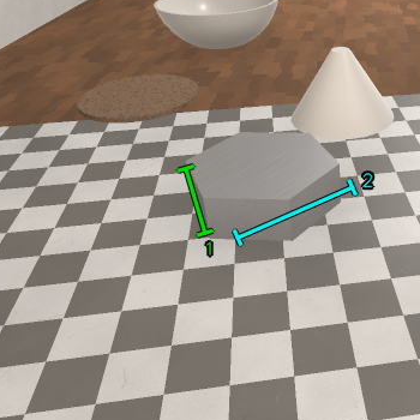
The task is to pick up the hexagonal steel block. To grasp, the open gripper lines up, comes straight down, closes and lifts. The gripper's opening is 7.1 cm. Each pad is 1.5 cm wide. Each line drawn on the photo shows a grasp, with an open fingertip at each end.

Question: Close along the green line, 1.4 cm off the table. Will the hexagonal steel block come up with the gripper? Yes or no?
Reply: No
